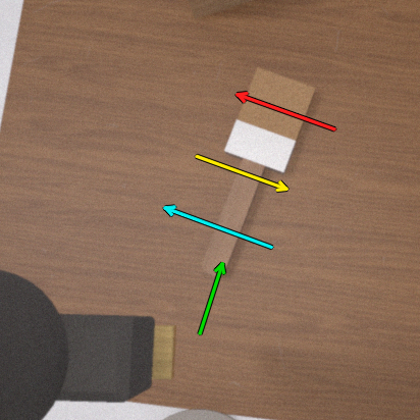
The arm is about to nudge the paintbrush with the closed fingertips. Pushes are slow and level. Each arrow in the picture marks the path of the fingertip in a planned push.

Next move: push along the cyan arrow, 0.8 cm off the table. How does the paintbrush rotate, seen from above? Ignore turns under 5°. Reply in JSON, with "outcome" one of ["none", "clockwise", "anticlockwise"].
{"outcome": "clockwise"}
